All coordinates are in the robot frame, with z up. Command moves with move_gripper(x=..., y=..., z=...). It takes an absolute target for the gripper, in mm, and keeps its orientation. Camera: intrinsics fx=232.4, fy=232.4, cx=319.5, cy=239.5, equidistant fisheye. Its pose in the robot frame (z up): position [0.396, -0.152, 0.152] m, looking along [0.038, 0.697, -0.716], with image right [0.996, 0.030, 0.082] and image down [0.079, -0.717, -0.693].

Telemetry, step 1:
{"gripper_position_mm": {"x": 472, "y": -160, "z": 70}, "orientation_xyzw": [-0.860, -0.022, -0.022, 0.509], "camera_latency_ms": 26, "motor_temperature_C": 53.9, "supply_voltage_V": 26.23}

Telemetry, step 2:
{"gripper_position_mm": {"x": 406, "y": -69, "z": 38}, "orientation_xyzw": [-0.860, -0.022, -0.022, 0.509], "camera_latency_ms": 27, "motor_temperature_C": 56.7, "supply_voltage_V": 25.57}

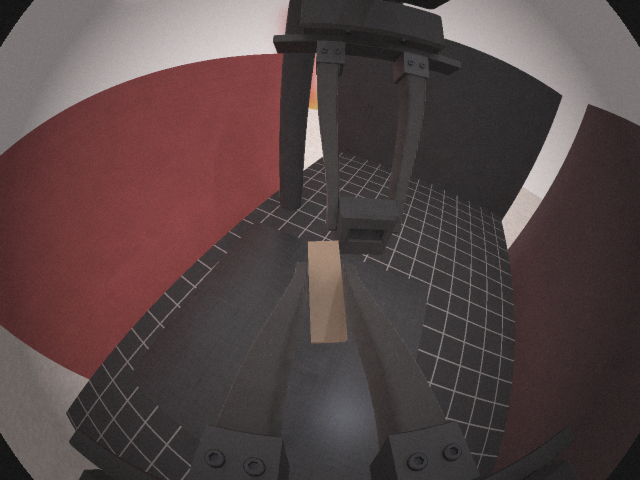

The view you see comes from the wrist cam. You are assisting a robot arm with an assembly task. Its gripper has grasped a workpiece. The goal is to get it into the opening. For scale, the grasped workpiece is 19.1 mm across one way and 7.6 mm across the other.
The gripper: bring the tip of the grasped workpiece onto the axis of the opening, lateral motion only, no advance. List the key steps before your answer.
Now at {"x": 406, "y": -69, "z": 38}
Move by {"x": 26, "y": 0, "z": 9}
x: 406 + 26 = 432
y: -69 + 0 = -69
z: 38 + 9 = 47
Answer: move_gripper(x=432, y=-69, z=47)
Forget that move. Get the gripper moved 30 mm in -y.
move_gripper(x=406, y=-99, z=38)
